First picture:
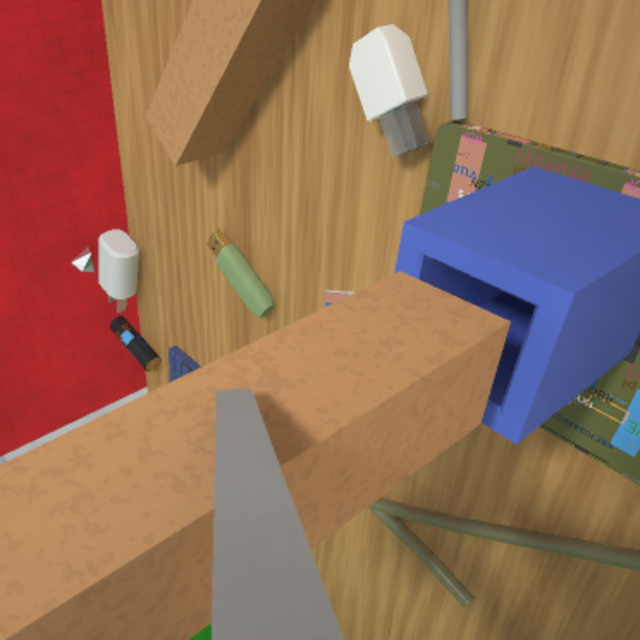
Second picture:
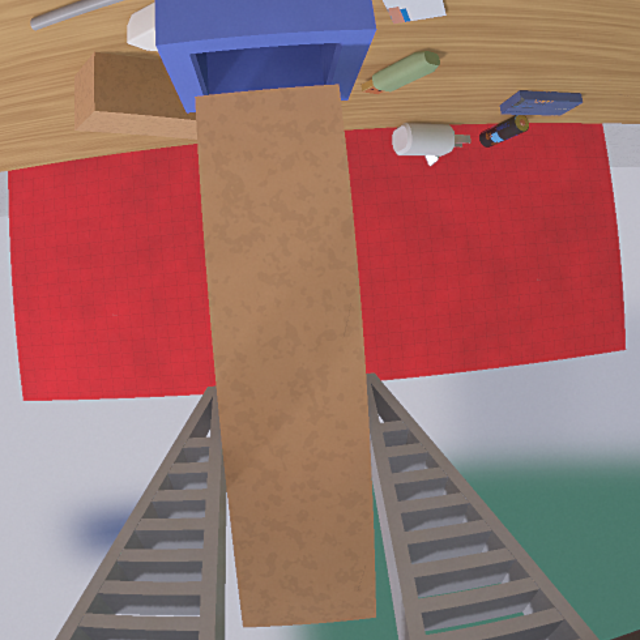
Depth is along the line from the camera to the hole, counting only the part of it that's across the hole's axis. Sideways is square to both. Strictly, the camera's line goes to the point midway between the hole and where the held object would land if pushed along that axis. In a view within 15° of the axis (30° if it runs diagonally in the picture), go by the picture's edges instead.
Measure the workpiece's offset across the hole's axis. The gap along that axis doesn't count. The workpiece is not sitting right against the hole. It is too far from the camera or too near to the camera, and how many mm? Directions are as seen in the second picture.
Too near to the camera, by 0.9 mm.
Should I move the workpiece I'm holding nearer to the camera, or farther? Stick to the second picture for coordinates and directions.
I should move it farther.
